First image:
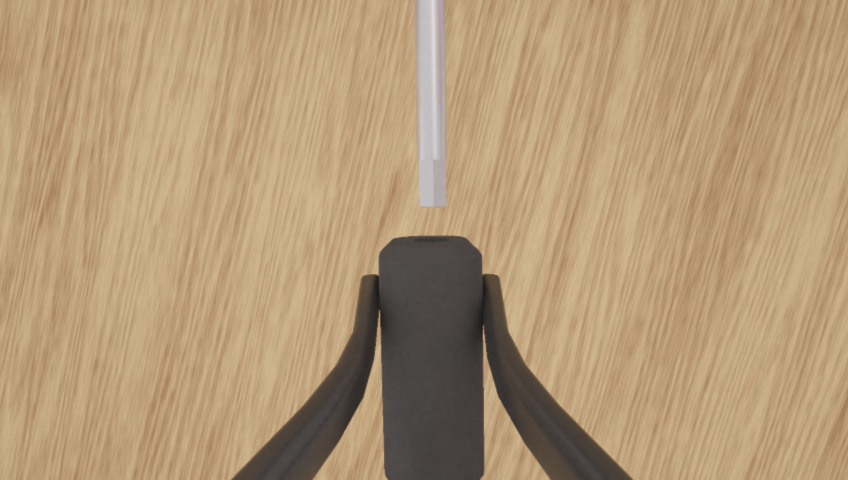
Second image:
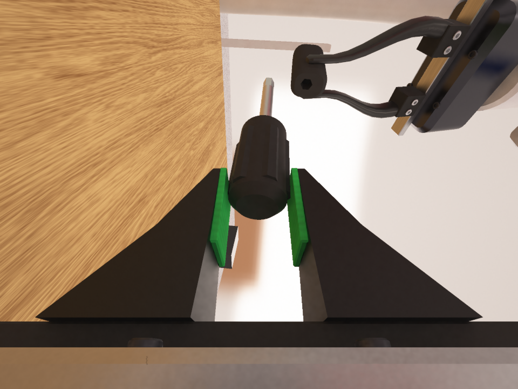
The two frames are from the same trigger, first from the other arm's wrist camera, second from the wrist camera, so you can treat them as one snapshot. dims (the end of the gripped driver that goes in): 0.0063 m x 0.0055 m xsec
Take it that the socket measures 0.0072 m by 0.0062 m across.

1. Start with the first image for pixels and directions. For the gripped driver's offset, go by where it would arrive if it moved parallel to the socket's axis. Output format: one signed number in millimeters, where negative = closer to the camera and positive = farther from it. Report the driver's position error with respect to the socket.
22.4
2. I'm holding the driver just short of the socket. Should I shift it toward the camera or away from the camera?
I should shift it toward the camera.
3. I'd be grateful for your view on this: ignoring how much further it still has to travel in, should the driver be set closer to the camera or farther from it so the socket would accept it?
closer
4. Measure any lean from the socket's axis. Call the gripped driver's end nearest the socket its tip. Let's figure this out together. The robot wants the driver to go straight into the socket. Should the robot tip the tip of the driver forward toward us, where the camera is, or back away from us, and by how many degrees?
Forward toward us, 3 degrees.
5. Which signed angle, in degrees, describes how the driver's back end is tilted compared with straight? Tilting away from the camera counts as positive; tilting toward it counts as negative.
-3°
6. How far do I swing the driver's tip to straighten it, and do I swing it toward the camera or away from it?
3°, toward the camera
